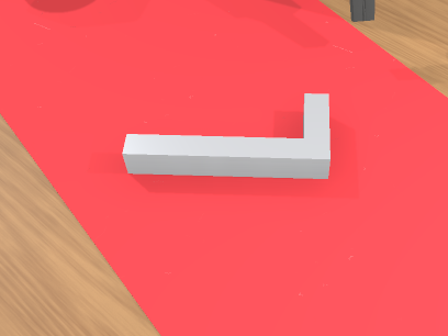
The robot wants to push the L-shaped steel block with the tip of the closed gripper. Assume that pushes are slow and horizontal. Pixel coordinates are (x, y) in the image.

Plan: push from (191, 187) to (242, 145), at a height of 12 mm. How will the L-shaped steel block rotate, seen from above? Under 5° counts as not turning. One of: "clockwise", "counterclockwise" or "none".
clockwise
